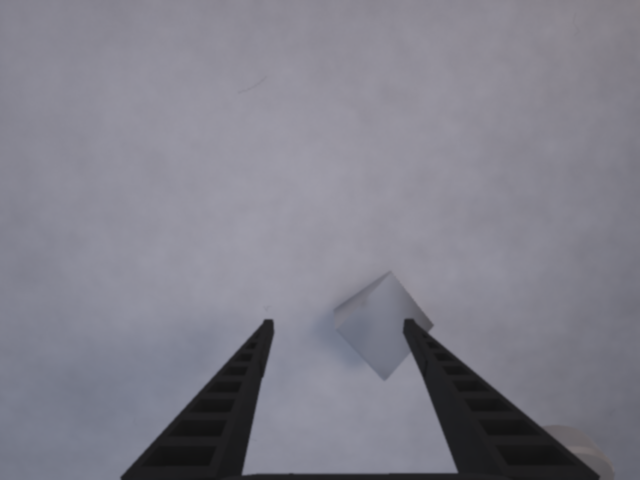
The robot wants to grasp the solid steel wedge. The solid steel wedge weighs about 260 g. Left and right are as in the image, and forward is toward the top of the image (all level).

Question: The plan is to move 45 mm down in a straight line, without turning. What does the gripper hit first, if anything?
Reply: The solid steel wedge
